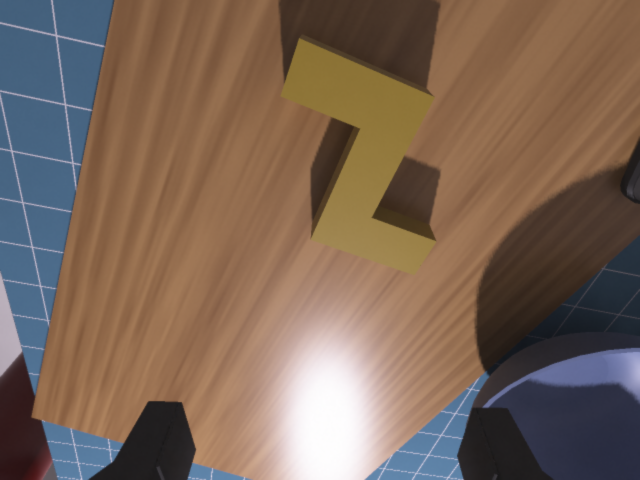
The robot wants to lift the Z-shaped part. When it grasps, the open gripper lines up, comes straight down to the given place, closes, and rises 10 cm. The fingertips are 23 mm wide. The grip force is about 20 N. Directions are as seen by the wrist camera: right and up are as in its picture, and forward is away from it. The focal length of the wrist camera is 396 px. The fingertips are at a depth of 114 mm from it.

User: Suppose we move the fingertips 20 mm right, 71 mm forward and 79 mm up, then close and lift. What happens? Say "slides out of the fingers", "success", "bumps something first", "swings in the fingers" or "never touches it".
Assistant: success
